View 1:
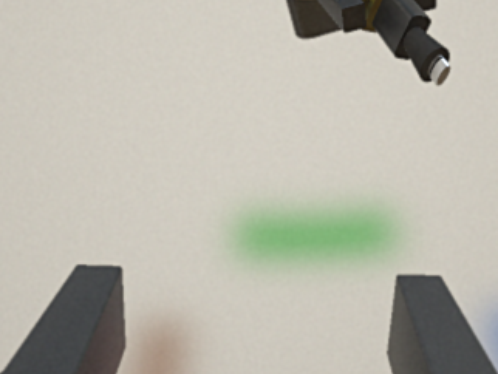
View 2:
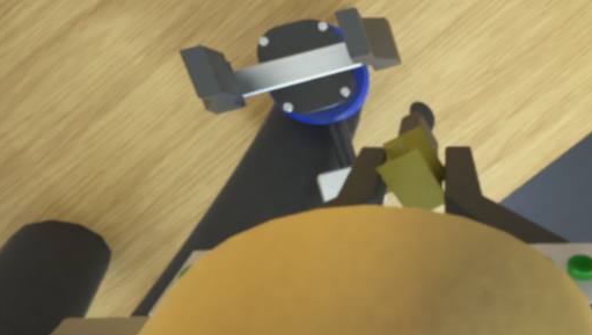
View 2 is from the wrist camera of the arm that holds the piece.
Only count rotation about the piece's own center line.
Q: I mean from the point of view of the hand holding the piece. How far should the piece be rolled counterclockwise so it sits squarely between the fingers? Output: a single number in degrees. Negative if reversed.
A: -27
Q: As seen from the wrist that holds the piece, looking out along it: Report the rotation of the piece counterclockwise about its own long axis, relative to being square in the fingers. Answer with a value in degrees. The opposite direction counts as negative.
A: +27
